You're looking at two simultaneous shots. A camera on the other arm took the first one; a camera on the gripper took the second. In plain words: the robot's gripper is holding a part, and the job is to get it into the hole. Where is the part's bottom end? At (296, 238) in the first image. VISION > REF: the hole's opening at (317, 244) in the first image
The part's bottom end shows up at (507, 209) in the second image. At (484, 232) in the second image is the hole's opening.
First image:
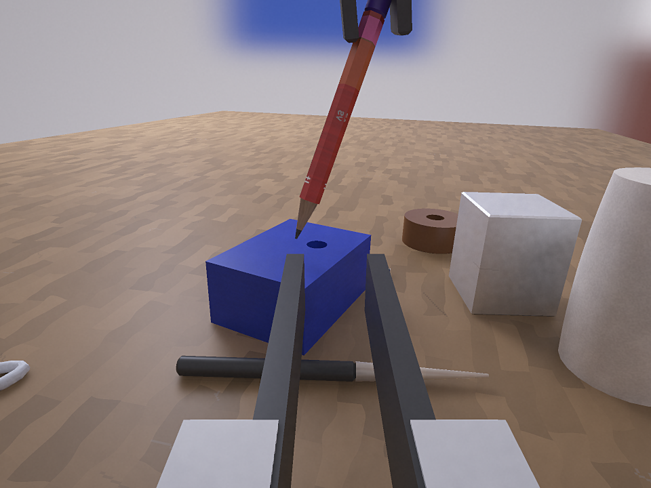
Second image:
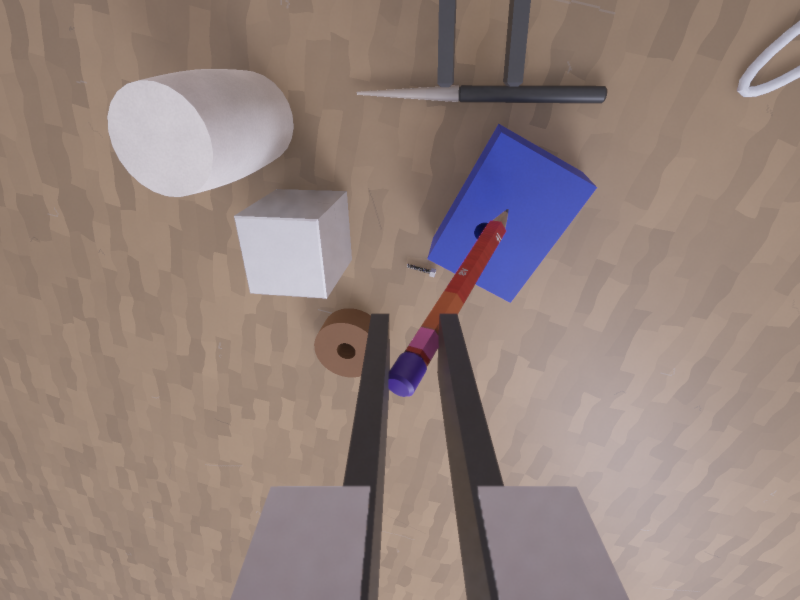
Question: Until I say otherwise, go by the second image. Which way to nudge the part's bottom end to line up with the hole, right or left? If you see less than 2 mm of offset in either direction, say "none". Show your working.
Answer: Leading end at (507, 209), hole at (484, 232)
Gap along the axis ≈ 7.9 mm
Pushed straight in, it lands at (506, 204)
Its miss has a component of 24.9 px right
Scale that way ≈ 2.24 px/mm
Offset = 24.9 / 2.24 = 11.1 mm
Final answer: left
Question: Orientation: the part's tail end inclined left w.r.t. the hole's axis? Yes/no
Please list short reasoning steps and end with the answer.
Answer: Leading end at (507, 209)
50 mm back along its center line: (467, 274)
If it were straight, that would be at (516, 254)
The difference has a component of 50.5 px left
At about 2.95 px/mm, that's 50.5 / 2.95 = 17.1 mm
Its tail end leans asin(17.1 / 50) = 20° that way, so its leading end points right
Final answer: yes
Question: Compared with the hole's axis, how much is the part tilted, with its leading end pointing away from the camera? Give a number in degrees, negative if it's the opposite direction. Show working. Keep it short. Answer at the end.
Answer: Leading end at (507, 209)
50 mm back along its center line: (467, 274)
If it were straight, that would be at (516, 254)
The difference has a component of 19.5 px farther from the camera
At about 2.64 px/mm, that's 19.5 / 2.64 = 7.4 mm
Its tail end leans asin(7.4 / 50) = 9° that way, so its leading end points closer to the camera
Final answer: -9
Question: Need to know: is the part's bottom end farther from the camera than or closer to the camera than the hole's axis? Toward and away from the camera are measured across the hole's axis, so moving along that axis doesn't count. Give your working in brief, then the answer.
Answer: The second image: leading end at (507, 209), hole at (484, 232)
The first image: leading end at (296, 238), hole at (317, 244)
Let g be the gap along the axis, d the offset away from the second image's camera, and s the offset to the right in the second image
s ≈ 11.1 mm
In the second image it looks -9.2 mm out along the axis: 0.34 g + 0.94 d - 0.07 s = -9.2
In the first image it looks 2.3 mm out along the axis: 0.93 g + 0.37 d - 0.06 s = 2.3
Solving: g = 7.9 mm, d = -11.8 mm
Final answer: closer
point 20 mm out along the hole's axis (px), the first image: (317, 203)
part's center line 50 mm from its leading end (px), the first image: (335, 125)
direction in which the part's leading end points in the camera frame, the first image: [-0.34, 0.93, 0.15]
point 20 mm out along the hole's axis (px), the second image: (484, 248)
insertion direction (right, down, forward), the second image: [0.15, -0.48, 0.86]
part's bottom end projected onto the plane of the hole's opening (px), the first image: (295, 255)
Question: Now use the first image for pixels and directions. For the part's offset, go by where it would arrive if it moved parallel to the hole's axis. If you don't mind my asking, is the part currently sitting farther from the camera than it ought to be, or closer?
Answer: closer
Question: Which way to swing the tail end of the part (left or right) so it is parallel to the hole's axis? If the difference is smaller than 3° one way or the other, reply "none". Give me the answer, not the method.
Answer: left
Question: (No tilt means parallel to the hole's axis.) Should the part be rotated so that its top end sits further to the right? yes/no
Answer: no
